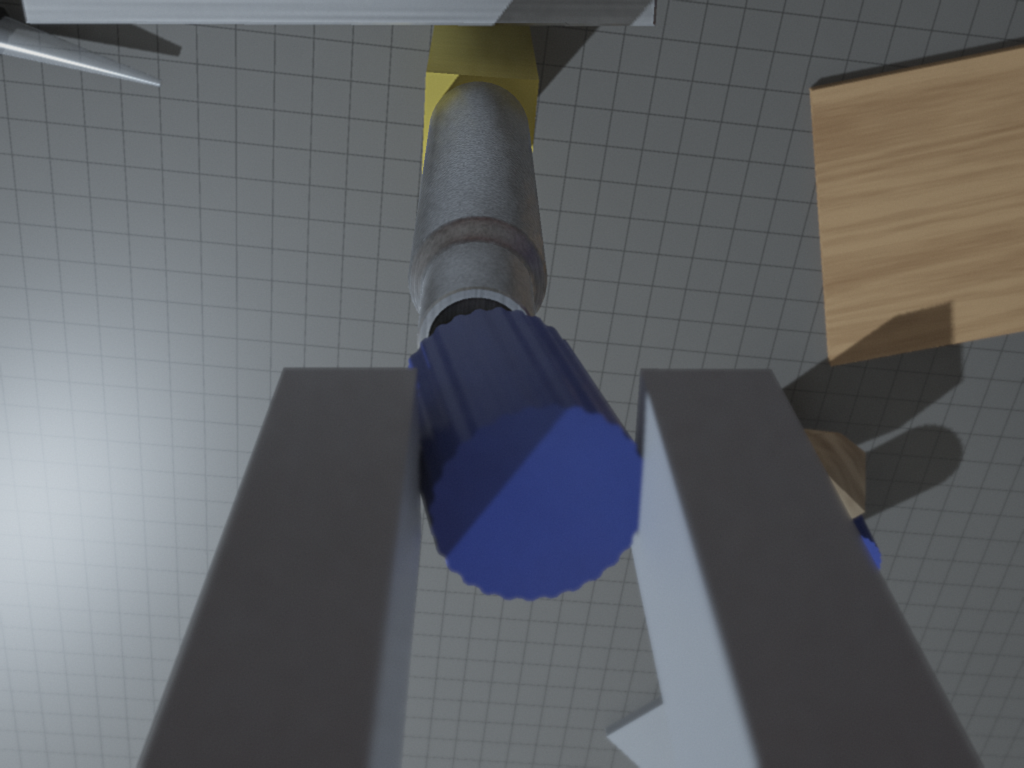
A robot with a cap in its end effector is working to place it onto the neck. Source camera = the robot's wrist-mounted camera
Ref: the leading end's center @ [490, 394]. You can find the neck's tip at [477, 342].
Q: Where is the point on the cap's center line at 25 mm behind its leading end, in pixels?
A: [539, 501]
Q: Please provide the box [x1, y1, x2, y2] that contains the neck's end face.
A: [417, 287, 537, 394]
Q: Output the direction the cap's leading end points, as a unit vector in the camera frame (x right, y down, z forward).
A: [-0.21, -0.41, 0.89]
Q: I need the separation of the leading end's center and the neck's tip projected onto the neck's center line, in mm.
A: 14.4 mm
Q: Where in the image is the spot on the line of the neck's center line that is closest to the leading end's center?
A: [476, 398]
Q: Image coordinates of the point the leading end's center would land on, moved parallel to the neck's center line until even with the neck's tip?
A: [490, 338]
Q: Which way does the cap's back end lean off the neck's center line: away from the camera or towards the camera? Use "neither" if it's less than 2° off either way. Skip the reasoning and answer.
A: towards
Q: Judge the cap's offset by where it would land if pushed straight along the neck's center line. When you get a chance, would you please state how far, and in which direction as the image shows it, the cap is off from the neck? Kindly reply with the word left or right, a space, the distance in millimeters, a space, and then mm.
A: right 1.6 mm
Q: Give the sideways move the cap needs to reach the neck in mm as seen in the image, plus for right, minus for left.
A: -1.6 mm
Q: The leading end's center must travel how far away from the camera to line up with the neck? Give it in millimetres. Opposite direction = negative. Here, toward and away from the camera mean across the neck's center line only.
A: 0.5
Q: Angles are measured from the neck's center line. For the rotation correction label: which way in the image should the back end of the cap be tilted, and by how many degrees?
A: Left, 10°
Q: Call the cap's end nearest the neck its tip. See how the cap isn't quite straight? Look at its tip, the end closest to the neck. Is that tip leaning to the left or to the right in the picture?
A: Left
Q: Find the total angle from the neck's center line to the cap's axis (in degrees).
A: 12°
